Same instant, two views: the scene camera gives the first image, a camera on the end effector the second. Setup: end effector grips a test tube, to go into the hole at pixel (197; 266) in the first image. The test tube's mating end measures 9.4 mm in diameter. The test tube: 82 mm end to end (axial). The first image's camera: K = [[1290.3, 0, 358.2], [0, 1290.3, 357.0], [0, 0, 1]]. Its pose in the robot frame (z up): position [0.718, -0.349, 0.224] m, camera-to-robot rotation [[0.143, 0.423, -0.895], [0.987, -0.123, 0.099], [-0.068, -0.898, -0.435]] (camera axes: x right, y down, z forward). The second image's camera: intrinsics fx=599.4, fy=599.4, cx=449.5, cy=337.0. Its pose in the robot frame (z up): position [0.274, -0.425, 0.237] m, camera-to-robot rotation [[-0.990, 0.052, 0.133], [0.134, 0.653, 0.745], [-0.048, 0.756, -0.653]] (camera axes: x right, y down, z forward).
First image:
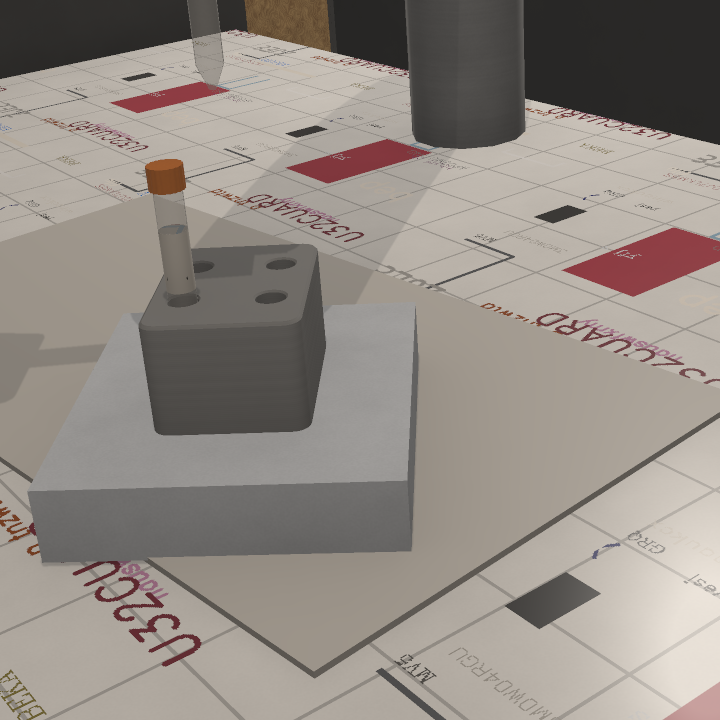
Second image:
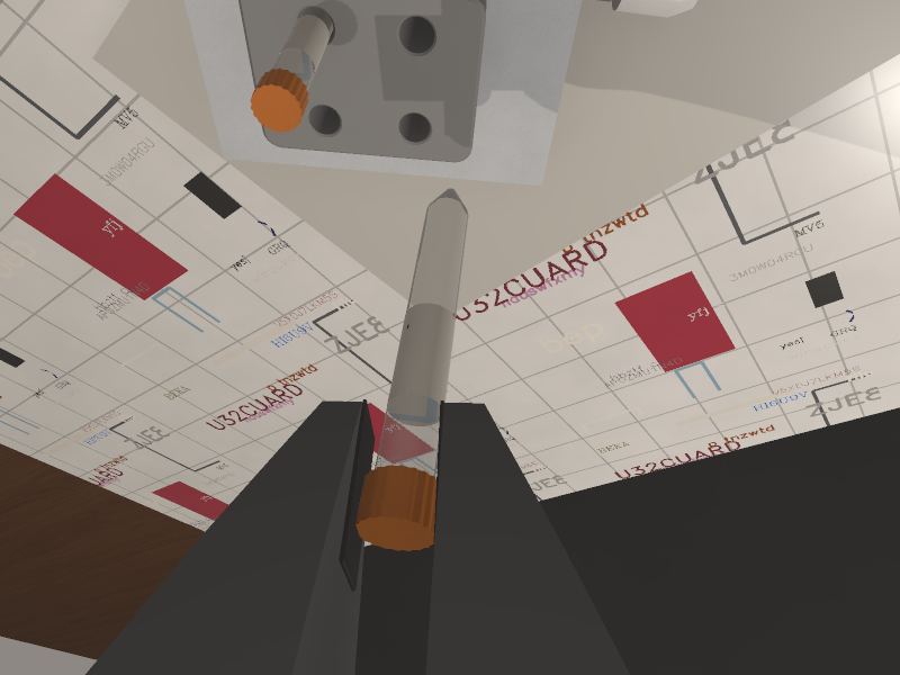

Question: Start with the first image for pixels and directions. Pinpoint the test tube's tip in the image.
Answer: [213, 89]
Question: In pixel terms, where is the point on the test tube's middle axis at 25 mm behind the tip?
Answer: [203, 13]
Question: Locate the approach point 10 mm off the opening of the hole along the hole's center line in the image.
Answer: [194, 239]
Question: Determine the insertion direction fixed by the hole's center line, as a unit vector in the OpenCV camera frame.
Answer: [0.07, 0.90, 0.44]
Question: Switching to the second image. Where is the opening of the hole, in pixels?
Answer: [416, 36]
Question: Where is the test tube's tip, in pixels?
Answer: [450, 192]
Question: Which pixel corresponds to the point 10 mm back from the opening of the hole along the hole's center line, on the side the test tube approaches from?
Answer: [413, 51]
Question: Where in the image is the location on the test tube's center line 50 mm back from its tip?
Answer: [423, 360]
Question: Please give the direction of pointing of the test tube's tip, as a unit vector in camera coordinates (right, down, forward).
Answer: [0.10, -0.75, 0.65]
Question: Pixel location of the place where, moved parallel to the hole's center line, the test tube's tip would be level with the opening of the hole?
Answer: [460, 75]
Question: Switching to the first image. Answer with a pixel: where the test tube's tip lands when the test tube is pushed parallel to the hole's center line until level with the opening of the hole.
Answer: [232, 251]
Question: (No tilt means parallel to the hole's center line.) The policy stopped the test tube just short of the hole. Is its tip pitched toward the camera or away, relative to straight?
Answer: Its tip is pitched away from the camera.
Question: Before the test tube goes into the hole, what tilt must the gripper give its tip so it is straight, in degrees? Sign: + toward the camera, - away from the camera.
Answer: +2.8°
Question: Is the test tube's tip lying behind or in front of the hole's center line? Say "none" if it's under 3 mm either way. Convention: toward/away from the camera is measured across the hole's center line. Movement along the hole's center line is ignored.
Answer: Behind
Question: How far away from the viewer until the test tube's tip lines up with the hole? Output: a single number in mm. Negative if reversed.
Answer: -10.8
